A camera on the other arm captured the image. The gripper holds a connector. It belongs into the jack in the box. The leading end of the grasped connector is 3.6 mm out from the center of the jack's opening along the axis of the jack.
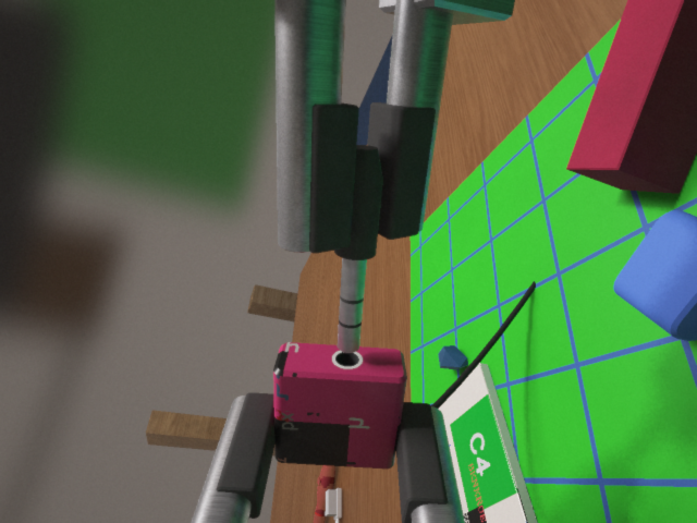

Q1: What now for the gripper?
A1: It's lined up and straight, so guide it straight in.
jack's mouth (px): (347, 359)
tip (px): (348, 348)
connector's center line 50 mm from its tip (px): (360, 173)
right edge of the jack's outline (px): (359, 359)
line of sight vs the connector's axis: 53.8°
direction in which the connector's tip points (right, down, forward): [-0.06, 0.91, 0.41]
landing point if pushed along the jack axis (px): (347, 359)
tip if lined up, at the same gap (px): (348, 348)
